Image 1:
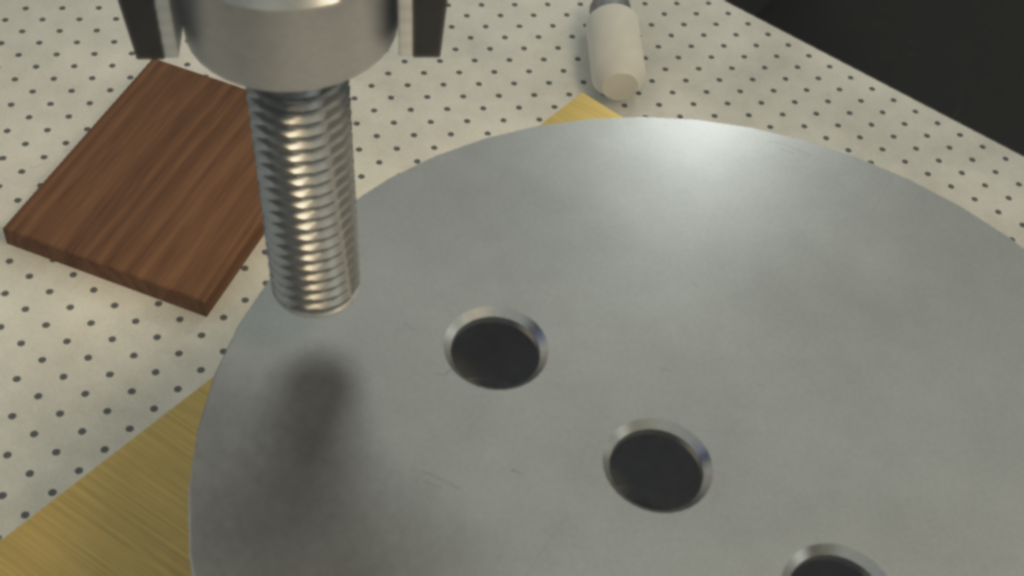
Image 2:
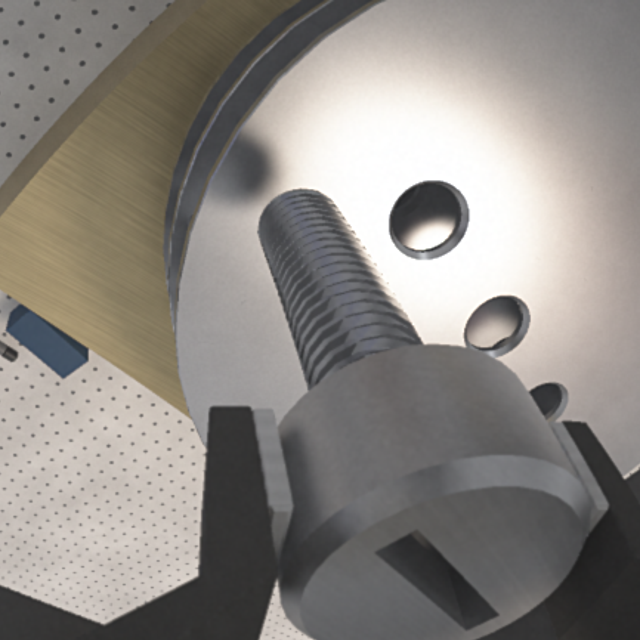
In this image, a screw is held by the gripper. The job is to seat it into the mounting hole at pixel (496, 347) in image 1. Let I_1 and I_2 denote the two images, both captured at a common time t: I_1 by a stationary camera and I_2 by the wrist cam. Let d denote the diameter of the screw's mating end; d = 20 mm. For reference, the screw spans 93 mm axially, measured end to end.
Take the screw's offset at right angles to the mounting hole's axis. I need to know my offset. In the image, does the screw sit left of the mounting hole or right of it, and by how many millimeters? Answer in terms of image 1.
Left of it, 41.5 mm
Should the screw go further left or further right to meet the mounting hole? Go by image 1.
right
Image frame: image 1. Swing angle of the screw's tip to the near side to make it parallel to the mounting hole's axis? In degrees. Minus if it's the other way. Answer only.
0
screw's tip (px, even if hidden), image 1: (316, 286)
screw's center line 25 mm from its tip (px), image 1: (309, 208)
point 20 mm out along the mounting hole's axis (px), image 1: (504, 292)
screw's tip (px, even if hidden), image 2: (300, 227)
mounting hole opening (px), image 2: (429, 221)
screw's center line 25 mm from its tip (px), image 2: (326, 279)
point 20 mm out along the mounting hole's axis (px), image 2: (462, 255)
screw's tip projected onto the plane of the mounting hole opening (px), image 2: (282, 198)
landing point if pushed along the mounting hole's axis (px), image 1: (317, 336)
